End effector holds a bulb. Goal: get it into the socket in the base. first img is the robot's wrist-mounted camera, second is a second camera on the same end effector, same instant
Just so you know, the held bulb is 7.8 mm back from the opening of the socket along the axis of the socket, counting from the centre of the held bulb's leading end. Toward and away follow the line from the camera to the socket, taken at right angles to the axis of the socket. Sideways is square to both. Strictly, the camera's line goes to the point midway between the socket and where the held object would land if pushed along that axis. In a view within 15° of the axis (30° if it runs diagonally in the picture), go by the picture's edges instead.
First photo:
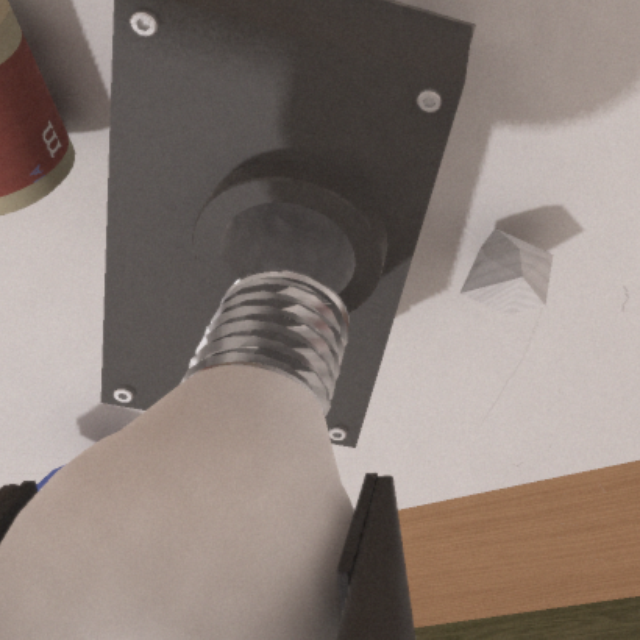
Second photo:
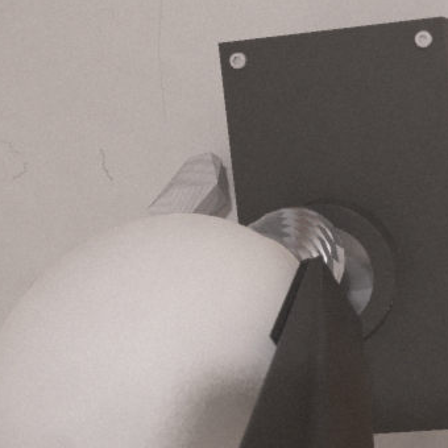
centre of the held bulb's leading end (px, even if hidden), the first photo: (287, 315)
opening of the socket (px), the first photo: (288, 256)
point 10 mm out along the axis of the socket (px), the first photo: (275, 288)
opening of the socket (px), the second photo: (322, 277)
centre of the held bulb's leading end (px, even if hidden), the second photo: (297, 256)
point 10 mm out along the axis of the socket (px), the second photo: (309, 291)
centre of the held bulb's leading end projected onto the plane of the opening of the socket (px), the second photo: (308, 246)
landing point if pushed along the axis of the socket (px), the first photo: (296, 289)
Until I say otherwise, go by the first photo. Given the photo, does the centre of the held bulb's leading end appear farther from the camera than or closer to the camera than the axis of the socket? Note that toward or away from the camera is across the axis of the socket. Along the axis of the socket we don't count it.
farther
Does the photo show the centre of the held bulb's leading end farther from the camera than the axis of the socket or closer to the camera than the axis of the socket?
farther
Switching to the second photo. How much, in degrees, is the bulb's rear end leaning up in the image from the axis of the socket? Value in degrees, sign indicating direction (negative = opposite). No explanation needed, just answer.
0.0
